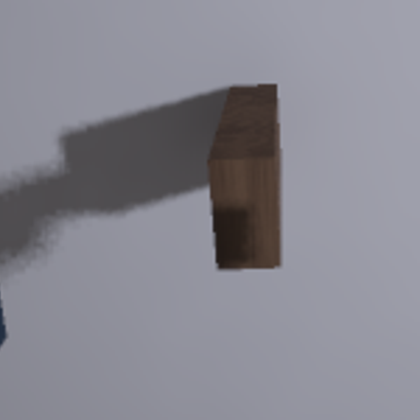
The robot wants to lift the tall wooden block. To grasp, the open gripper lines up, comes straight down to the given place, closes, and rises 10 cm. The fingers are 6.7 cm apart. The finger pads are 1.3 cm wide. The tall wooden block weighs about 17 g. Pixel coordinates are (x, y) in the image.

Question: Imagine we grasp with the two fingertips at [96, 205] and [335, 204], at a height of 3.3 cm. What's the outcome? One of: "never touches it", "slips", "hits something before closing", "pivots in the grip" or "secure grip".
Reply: secure grip
